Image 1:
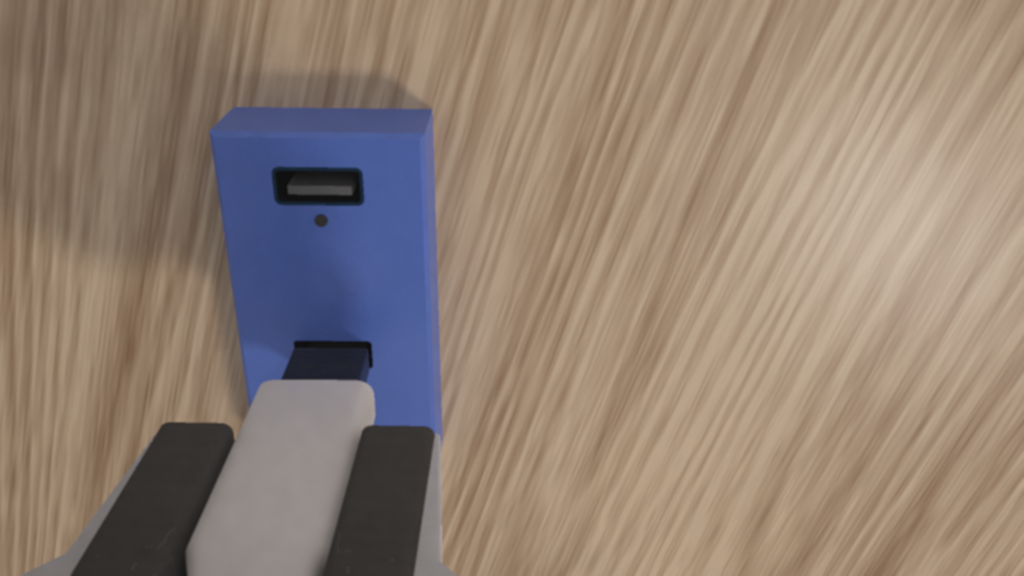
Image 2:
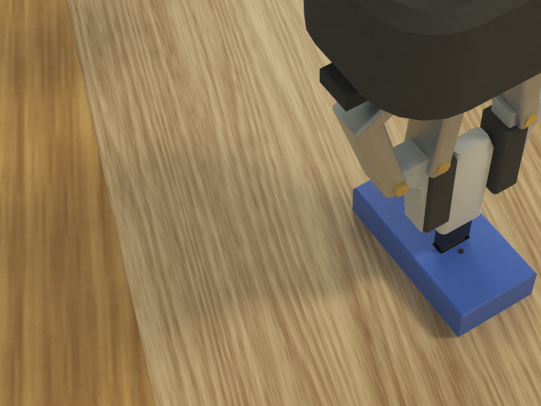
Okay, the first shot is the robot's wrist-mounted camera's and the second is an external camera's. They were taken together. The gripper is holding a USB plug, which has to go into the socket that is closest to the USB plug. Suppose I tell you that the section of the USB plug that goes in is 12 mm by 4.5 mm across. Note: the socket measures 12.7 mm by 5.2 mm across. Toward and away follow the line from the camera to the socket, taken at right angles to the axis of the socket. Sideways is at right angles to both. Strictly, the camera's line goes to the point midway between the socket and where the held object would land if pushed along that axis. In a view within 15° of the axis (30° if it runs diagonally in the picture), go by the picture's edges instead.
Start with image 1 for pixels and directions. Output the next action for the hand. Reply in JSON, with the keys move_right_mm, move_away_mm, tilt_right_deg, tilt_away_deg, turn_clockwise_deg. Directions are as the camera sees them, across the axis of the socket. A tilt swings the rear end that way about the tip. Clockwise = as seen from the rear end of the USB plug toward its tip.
{"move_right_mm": 0.0, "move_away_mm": 0.0, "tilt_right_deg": 0, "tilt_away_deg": 0, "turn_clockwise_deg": 0}
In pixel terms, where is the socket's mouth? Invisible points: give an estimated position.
(333, 354)
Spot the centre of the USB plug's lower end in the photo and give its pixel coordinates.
(331, 359)
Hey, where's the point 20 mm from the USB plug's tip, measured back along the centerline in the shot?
(307, 432)
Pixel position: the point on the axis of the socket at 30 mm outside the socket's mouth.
(292, 469)
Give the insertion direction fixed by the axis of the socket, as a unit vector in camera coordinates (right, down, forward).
[0.01, -0.45, 0.89]
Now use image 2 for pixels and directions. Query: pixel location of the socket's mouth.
(451, 240)
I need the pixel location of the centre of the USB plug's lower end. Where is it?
(451, 238)
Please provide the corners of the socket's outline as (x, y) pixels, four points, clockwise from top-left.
(431, 243), (461, 226), (470, 237), (440, 254)
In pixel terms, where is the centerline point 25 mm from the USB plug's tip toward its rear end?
(459, 194)
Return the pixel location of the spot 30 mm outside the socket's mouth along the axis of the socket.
(459, 188)
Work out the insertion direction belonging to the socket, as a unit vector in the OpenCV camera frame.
[0.04, 0.59, 0.81]
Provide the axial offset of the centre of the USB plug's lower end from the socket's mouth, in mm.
1.5
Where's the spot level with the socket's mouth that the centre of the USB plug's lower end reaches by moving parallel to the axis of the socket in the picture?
(451, 240)
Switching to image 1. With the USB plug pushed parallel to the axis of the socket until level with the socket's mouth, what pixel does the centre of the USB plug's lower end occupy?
(333, 354)
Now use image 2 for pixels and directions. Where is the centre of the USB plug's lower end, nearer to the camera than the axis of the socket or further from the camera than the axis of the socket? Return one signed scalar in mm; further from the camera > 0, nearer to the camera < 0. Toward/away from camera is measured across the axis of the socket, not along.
0.0
